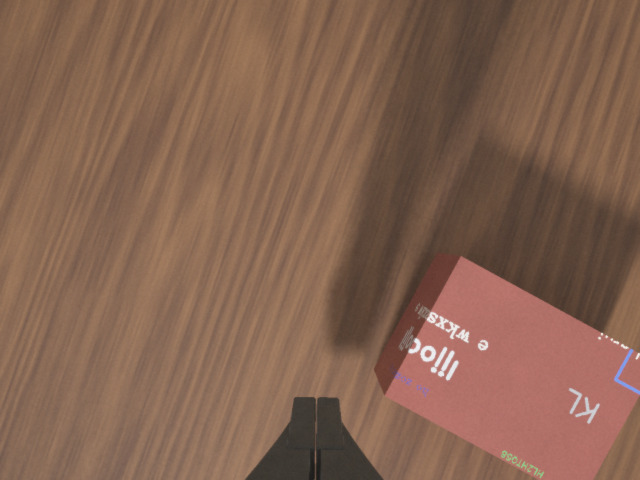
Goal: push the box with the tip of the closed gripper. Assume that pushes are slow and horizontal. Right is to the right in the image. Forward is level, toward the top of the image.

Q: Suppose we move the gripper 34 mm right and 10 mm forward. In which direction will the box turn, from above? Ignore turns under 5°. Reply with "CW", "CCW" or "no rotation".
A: CW
